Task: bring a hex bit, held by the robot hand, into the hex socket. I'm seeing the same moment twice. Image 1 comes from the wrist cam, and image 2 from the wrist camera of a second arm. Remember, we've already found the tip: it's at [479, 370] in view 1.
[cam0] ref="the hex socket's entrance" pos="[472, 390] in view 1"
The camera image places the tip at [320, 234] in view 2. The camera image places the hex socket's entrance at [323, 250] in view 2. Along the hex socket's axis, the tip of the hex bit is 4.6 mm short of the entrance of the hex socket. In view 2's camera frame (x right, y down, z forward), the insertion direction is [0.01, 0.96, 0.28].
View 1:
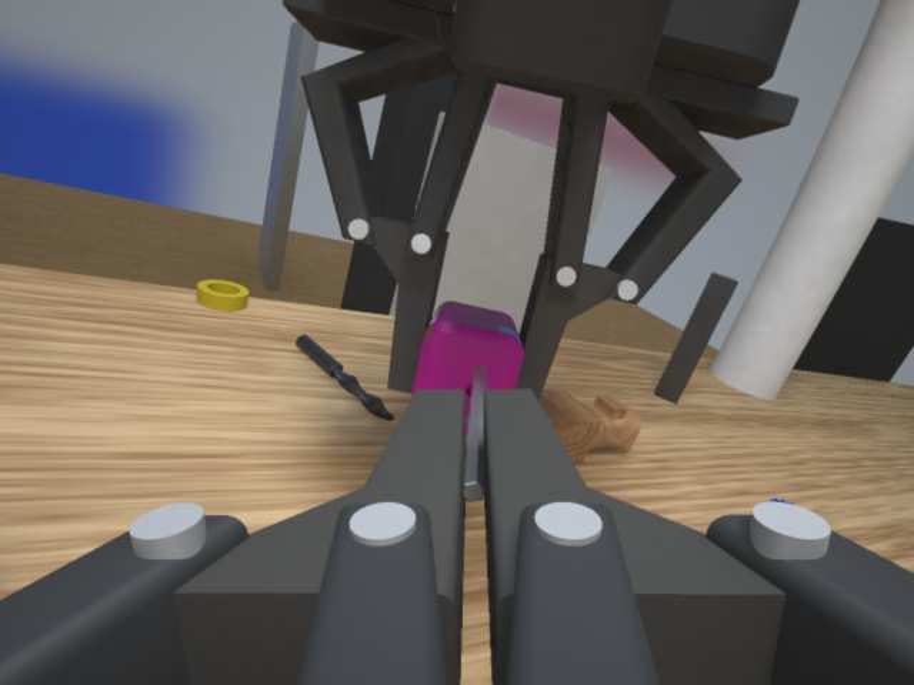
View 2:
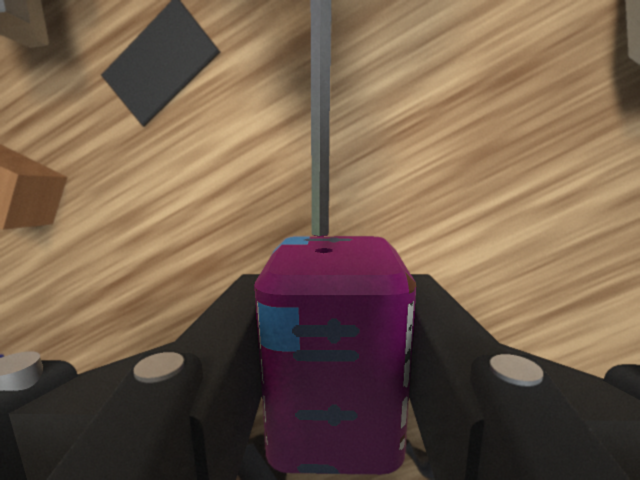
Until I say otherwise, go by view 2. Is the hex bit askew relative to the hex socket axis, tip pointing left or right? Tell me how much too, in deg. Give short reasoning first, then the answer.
Tip at [320, 234]
30 mm back along its center line: [321, 17]
If it were straight, that would be at [317, 19]
The difference has a component of 3.8 px right
At about 7.42 px/mm, that's 3.8 / 7.42 = 0.5 mm
Its rear end leans asin(0.5 / 30) = 1° that way, so its tip points left
Answer: 1 degree left
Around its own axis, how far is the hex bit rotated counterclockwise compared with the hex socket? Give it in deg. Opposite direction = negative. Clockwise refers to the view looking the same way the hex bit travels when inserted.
-2
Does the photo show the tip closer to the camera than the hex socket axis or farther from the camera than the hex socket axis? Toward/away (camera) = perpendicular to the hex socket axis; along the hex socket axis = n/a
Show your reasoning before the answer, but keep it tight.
View 2: tip at [320, 234], hex socket at [323, 250]
View 1: tip at [479, 370], hex socket at [472, 390]
Let g be the gap along the axis, d the offset away from view 2's camera, and s the offset to the right in view 2
s ≈ -0.6 mm
In view 2 it looks 2.5 mm out along the axis: 0.96 g + 0.27 d = 2.5
In view 1 it looks -4.9 mm out along the axis: 0.32 g + 0.94 d - 0.13 s = -4.9
Solving: g = 4.5 mm, d = -6.8 mm
Answer: closer
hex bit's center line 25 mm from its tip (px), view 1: [477, 404]
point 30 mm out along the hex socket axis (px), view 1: [469, 441]
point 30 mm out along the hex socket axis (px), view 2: [322, 67]
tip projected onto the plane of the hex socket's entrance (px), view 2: [320, 262]
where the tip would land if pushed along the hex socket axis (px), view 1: [479, 364]
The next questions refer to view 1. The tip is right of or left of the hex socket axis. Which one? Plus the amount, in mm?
1.7 mm right
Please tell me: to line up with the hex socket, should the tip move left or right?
left
